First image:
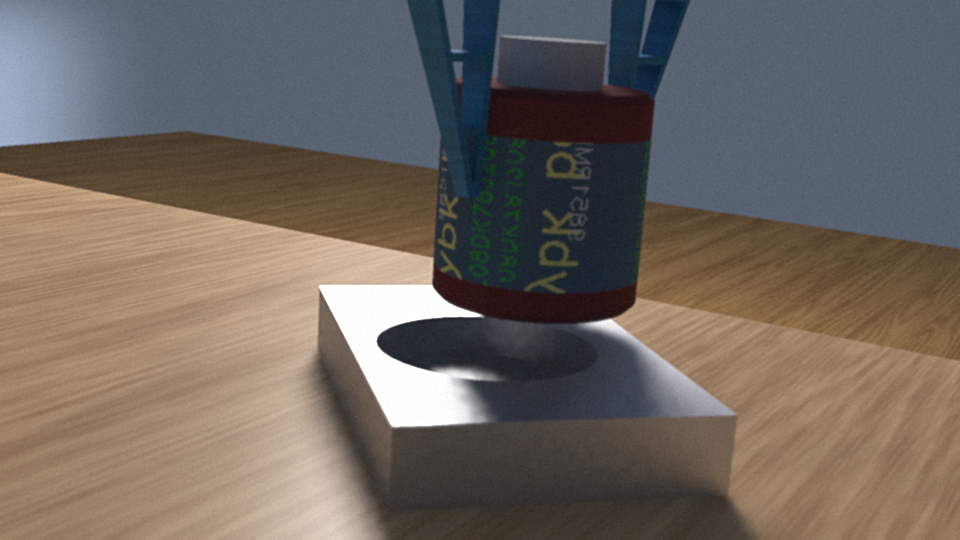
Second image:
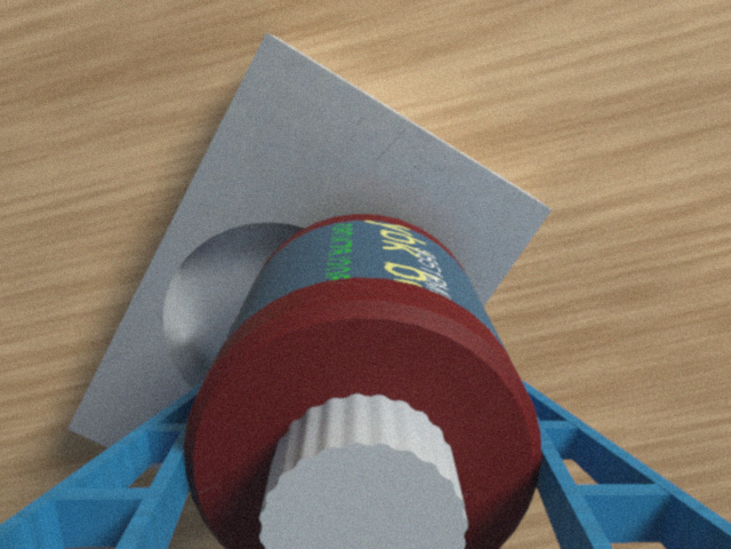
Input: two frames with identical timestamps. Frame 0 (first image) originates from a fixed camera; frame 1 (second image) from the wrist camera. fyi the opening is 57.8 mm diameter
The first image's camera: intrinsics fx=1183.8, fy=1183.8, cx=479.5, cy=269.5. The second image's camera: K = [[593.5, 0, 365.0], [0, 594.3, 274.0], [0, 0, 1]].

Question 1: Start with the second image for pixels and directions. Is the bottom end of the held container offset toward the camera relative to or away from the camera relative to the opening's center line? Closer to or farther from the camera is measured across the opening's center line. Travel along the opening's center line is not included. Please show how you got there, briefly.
The second image: leading end at (362, 323), opening at (274, 330)
The first image: leading end at (532, 298), opening at (486, 345)
Let g be the gap along the axis, d the offset away from the second image's camera, and s the offset to the right in the second image
s ≈ 21.7 mm
In the second image it looks -8.1 mm out along the axis: 0.43 g + 0.89 d - 0.14 s = -8.1
In the first image it looks 13.8 mm out along the axis: 0.96 g - 0.23 d + 0.17 s = 13.8
Solving: g = 8.2 mm, d = -9.7 mm
Answer: toward
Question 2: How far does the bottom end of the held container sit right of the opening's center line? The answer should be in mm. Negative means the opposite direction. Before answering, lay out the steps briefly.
Leading end at (362, 323), opening at (274, 330)
Gap along the axis ≈ 8.3 mm
Pushed straight in, it lands at (362, 310)
Its miss has a component of 83.5 px right
Scale that way ≈ 3.85 px/mm
Offset = 83.5 / 3.85 = 21.7 mm
Answer: 21.7
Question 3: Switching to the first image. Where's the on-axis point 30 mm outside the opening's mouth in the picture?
(494, 232)
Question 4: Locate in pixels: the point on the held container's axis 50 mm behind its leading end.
(547, 115)
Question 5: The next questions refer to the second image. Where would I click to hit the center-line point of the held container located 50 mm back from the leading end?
(363, 443)
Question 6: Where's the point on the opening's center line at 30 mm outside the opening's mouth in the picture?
(254, 387)
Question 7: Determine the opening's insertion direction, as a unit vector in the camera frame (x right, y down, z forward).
[-0.01, -0.32, 0.95]
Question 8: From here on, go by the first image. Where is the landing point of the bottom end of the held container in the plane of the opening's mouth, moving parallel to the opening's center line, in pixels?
(530, 327)
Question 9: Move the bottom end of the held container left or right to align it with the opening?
left
